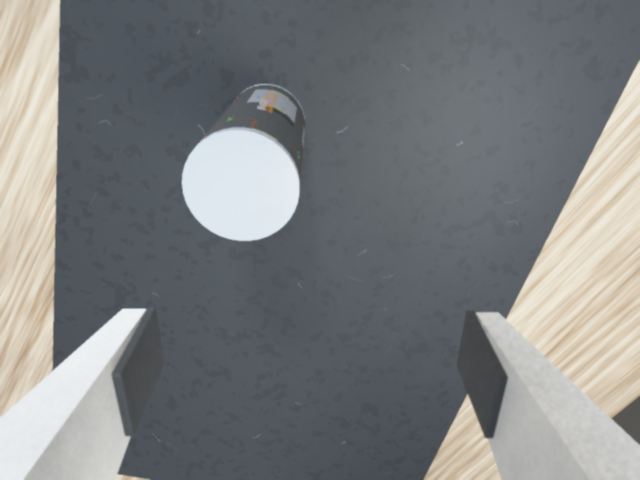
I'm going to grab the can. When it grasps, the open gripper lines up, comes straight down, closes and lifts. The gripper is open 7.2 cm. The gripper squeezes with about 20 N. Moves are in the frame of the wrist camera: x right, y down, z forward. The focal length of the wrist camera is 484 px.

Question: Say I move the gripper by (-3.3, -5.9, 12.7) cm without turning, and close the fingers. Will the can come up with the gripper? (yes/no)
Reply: yes

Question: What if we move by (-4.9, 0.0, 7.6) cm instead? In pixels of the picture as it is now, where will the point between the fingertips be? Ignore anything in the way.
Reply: (191, 298)

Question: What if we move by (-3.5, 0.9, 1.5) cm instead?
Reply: (181, 357)

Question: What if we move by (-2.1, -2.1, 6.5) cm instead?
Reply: (257, 245)

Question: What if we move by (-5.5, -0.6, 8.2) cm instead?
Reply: (179, 281)
